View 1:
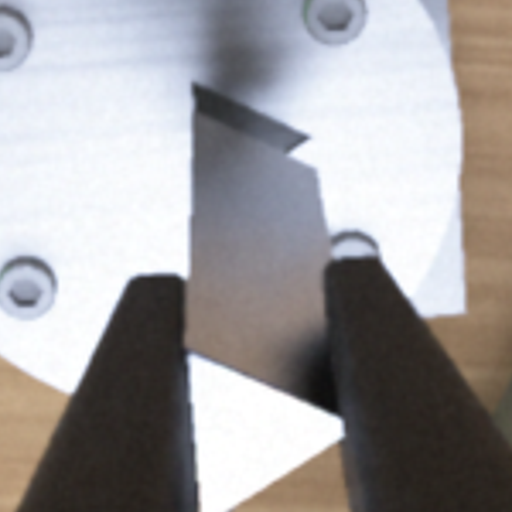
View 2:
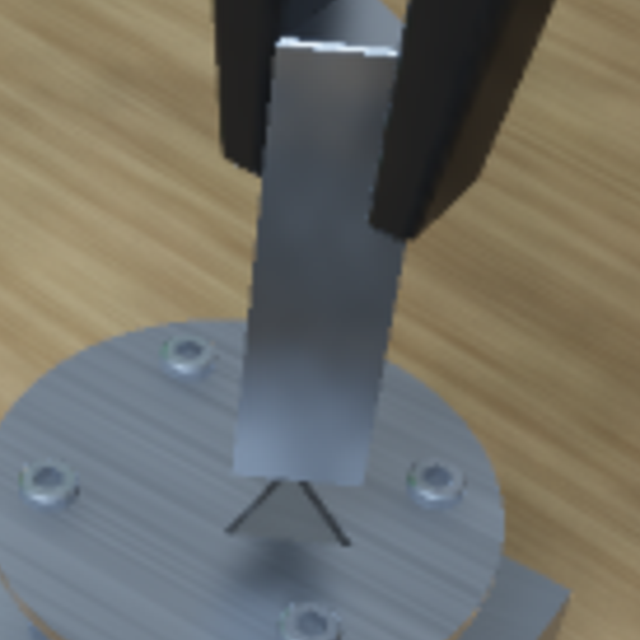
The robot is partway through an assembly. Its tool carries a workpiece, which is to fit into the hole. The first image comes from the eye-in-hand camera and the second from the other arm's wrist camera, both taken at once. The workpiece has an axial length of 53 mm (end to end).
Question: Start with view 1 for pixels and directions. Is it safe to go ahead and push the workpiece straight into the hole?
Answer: Yes. It's lined up and straight, so slide it straight in.
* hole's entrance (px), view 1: (235, 143)
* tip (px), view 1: (237, 172)
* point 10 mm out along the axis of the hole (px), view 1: (237, 176)
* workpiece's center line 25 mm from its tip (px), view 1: (242, 273)
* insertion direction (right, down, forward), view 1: [-0.02, -0.18, 0.98]
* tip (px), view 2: (298, 456)
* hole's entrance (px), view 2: (289, 512)
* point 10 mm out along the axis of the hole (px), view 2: (299, 450)
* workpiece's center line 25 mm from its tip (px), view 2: (323, 278)
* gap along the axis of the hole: 9.1 mm
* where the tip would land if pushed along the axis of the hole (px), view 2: (289, 512)
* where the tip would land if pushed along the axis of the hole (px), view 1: (235, 143)
